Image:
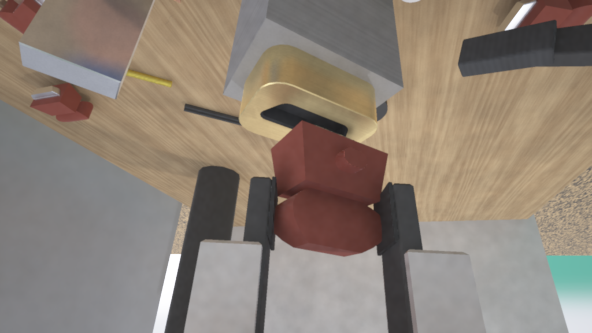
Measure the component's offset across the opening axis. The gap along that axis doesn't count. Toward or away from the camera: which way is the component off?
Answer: Away from the camera
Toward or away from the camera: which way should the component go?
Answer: Toward the camera
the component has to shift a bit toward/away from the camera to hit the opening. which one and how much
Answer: toward, 4 mm
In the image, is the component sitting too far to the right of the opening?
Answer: Yes
